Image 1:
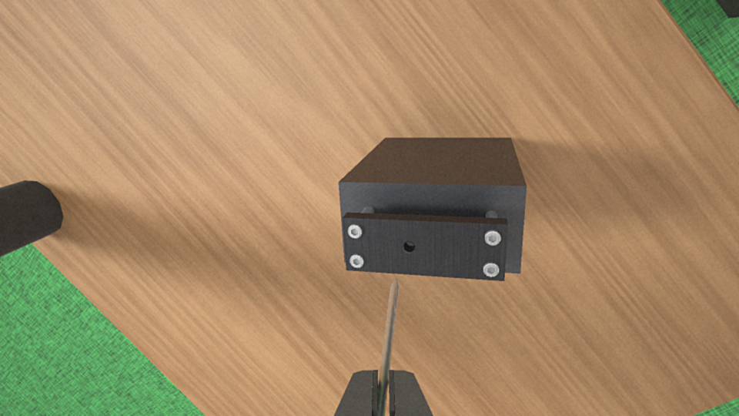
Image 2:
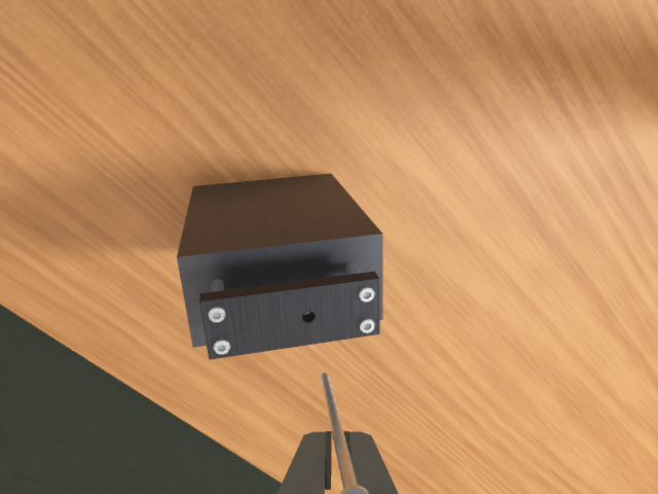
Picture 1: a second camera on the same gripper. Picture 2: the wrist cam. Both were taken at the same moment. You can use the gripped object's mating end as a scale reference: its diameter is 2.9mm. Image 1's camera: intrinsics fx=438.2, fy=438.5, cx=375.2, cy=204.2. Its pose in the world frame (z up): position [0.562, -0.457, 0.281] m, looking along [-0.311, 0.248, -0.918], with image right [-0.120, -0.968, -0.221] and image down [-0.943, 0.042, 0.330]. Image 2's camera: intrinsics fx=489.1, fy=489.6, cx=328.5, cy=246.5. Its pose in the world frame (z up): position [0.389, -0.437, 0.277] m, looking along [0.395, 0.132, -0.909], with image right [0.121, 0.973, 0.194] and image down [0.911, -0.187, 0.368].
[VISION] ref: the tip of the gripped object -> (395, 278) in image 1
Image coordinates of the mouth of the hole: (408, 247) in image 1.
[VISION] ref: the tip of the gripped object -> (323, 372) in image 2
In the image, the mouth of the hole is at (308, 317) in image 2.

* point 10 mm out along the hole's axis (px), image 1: (405, 258)
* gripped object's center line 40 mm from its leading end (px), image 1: (383, 382)
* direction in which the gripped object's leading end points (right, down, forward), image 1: [0.12, -0.59, 0.80]
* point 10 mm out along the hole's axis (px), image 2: (313, 331)
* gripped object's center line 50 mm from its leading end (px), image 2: (342, 452)
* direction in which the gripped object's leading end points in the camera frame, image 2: [-0.09, -0.10, 0.99]
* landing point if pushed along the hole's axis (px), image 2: (308, 323)
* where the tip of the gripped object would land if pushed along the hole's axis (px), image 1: (409, 241)

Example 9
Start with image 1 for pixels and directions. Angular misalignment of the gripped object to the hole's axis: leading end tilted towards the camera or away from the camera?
towards

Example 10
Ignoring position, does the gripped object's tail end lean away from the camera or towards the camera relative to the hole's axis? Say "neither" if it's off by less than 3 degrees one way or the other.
away

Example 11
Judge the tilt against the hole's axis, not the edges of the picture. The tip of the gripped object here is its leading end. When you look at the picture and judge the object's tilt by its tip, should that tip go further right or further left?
The tip should go further right.

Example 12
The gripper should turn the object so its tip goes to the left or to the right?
So the tip goes to the right.

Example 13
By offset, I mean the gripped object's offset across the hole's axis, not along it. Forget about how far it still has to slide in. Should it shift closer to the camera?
No
